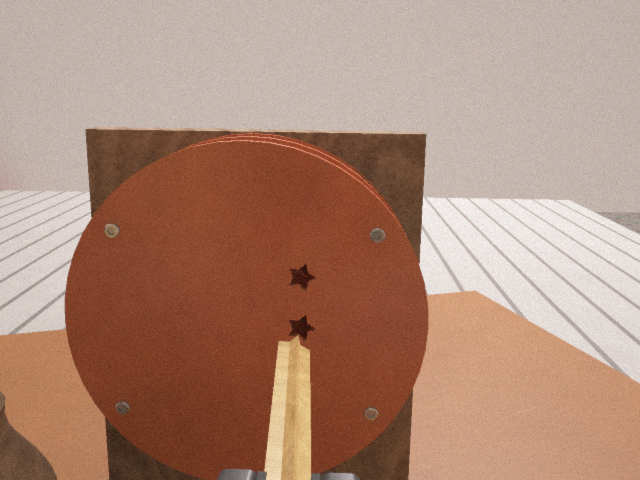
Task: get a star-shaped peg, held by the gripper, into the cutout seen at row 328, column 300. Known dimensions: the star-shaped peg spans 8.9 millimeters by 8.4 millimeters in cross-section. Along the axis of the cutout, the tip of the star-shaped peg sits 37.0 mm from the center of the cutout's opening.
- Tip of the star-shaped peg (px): [292, 349]
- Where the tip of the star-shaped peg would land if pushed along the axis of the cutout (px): [299, 304]
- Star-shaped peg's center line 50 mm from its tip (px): [287, 452]

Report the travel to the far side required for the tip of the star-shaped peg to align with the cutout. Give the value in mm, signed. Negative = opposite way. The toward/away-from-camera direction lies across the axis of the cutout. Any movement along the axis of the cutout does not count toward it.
8.3
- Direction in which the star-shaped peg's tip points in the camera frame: [-0.01, -0.23, 0.97]
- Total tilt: 2 deg
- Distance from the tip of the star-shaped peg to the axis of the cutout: 8.5 mm
